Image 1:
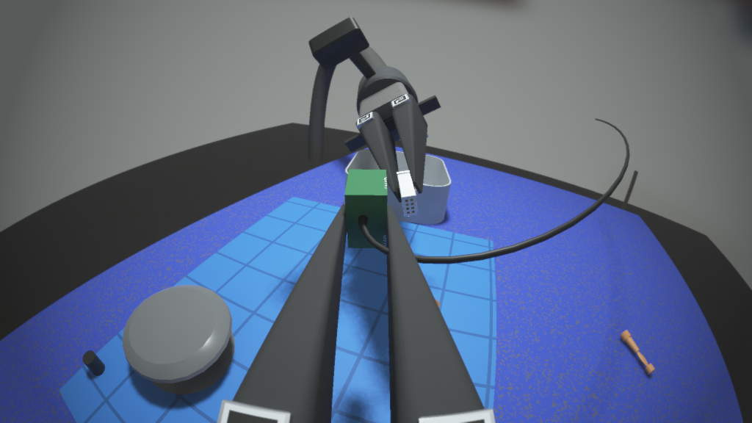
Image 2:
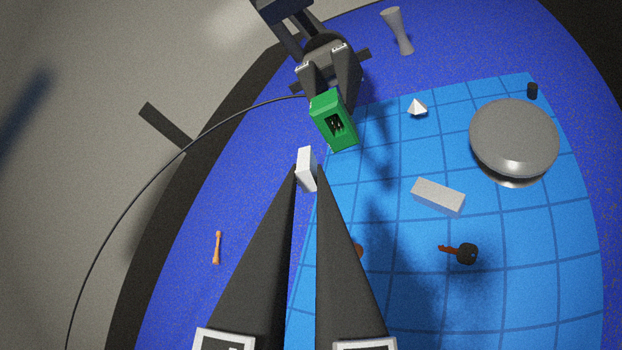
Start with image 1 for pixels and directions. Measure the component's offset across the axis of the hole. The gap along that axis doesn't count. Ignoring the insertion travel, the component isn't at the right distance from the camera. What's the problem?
It's too far from the camera.
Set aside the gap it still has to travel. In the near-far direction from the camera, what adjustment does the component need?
Move it nearer the camera.
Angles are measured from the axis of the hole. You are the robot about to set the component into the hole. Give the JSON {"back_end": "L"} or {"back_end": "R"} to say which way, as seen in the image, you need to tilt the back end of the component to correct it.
{"back_end": "R"}
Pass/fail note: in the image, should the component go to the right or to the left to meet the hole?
To the left
